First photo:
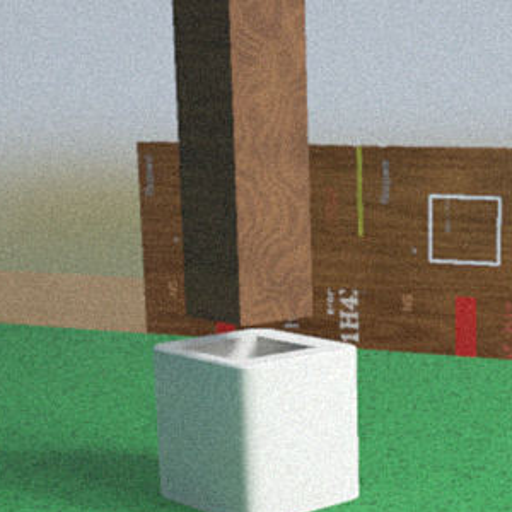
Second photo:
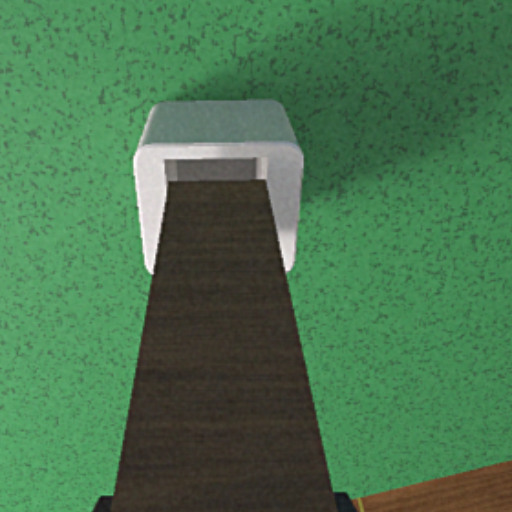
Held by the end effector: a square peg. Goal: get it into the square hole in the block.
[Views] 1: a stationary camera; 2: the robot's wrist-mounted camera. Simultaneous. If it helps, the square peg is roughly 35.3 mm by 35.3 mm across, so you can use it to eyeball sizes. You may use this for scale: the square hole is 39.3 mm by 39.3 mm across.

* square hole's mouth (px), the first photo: [247, 347]
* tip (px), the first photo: [249, 315]
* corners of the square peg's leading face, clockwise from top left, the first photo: [185, 316], [257, 306], [312, 315], [241, 326]
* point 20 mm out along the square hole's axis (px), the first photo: [246, 297]
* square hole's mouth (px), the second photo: [216, 207]
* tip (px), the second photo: [218, 224]
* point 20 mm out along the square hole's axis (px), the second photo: [217, 229]
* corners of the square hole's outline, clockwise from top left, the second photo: [163, 159], [267, 157], [263, 249], [171, 251]
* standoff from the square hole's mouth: 12.4 mm
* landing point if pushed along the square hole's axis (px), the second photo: [217, 210]
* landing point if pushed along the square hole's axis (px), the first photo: [250, 346]
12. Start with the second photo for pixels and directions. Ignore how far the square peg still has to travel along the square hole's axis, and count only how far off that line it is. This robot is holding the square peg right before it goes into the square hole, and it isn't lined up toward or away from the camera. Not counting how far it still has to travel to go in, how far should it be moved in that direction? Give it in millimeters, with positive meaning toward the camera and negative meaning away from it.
+1.6 mm
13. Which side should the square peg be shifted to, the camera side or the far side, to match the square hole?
The camera side, 1.6 mm.
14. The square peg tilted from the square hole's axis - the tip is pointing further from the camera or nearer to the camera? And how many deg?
0°
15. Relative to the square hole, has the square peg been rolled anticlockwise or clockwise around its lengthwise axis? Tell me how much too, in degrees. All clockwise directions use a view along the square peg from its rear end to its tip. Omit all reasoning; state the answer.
0°
